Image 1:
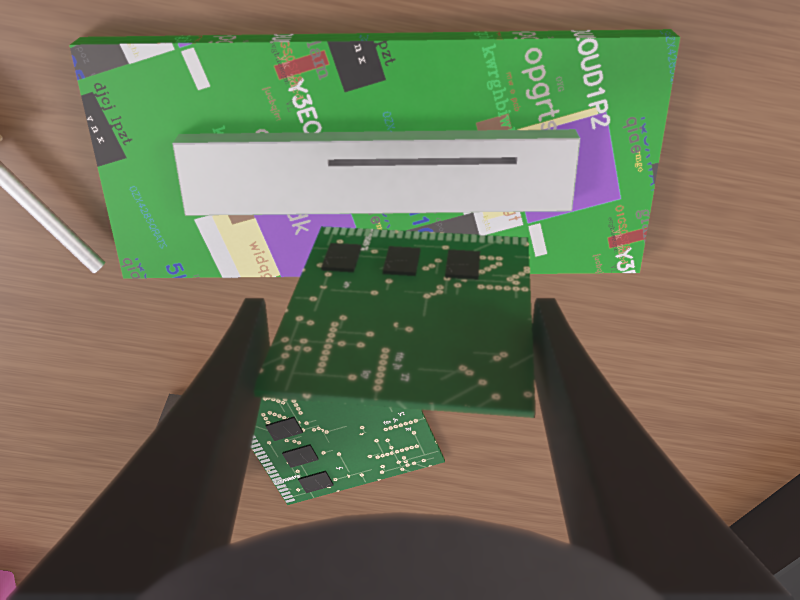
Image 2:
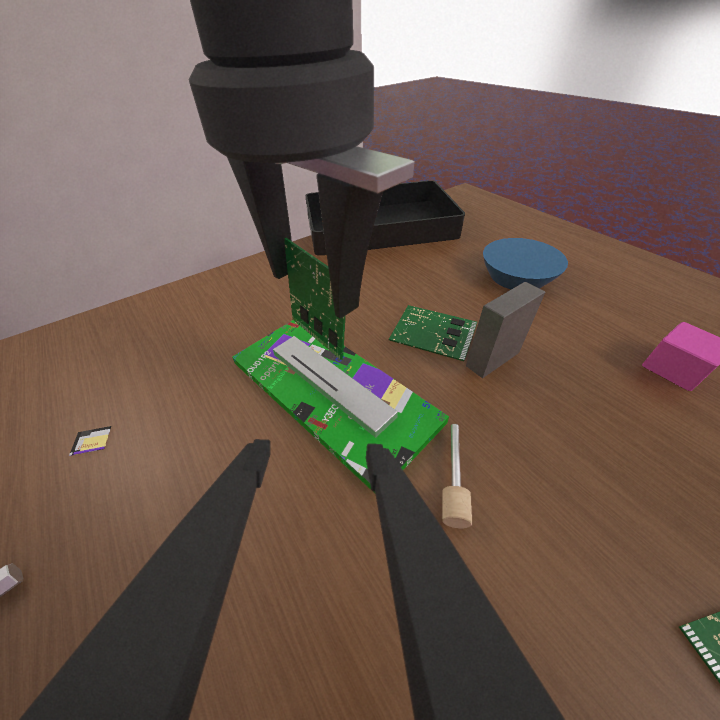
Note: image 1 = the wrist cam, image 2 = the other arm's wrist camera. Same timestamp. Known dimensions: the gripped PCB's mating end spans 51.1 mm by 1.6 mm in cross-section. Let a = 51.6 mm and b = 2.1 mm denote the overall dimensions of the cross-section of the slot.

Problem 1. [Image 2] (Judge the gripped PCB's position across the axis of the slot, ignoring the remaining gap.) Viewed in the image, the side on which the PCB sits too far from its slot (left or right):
Right
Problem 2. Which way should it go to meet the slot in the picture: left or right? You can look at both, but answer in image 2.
Left
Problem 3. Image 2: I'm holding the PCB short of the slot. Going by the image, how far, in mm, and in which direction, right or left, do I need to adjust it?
6.1 mm, left
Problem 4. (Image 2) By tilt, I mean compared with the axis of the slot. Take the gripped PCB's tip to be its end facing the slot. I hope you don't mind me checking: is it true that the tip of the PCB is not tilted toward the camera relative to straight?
Yes
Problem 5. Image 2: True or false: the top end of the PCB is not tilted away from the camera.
True
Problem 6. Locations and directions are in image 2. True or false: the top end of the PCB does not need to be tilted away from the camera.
False
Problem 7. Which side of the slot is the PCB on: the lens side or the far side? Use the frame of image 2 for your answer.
the far side
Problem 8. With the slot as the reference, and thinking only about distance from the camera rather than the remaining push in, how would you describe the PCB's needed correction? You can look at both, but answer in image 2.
Closer to the camera
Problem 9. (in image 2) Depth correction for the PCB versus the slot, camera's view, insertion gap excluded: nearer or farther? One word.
nearer
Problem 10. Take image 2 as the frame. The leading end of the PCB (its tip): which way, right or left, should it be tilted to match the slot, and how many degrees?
Right, 5°
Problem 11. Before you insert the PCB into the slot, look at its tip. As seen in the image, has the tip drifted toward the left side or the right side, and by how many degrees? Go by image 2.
The left side, 5 degrees
